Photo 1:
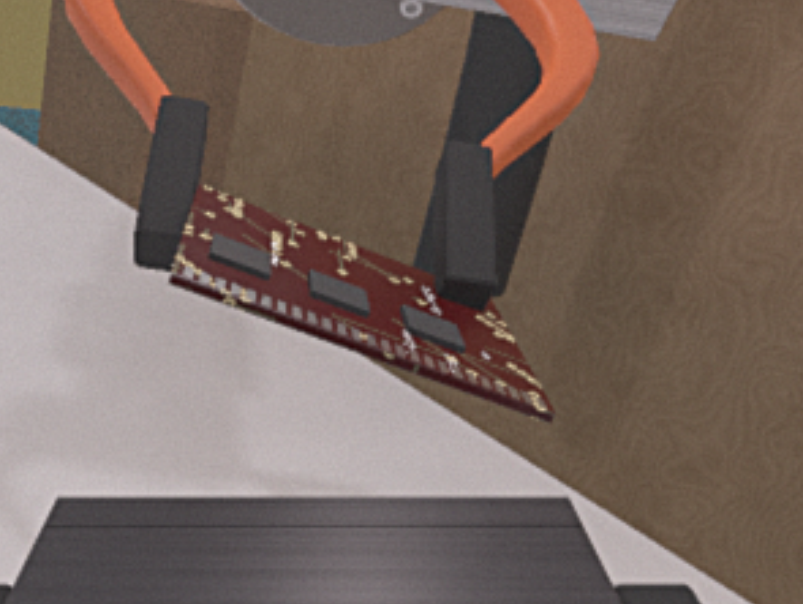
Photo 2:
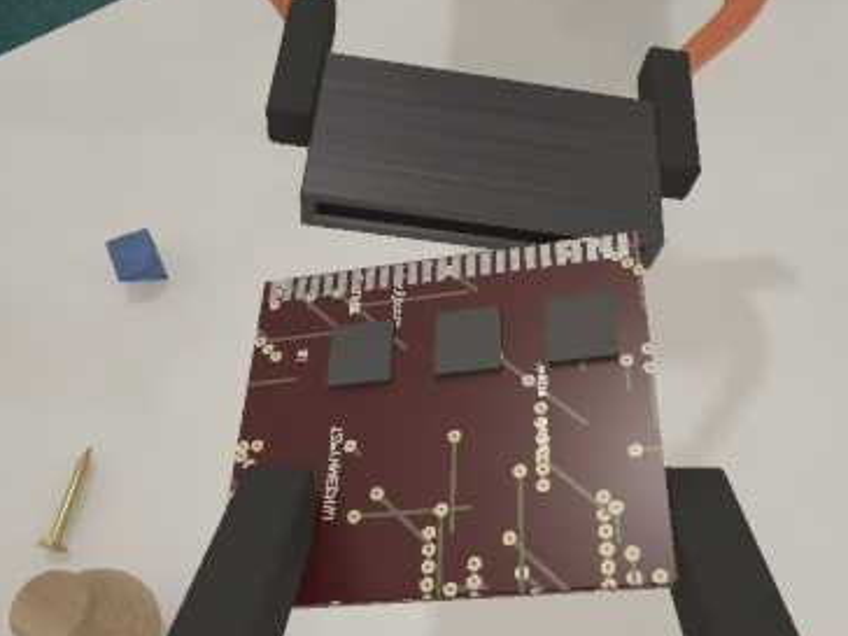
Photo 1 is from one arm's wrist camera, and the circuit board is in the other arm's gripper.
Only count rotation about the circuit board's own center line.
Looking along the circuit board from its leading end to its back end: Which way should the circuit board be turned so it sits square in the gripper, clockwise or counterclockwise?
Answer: Counterclockwise
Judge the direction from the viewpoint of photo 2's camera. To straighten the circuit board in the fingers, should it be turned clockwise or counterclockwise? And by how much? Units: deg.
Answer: Clockwise, 13°
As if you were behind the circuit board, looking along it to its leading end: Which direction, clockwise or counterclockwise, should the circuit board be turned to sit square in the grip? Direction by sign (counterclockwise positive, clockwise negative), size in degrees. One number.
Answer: -13
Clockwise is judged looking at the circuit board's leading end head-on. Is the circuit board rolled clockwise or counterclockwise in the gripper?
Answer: Clockwise
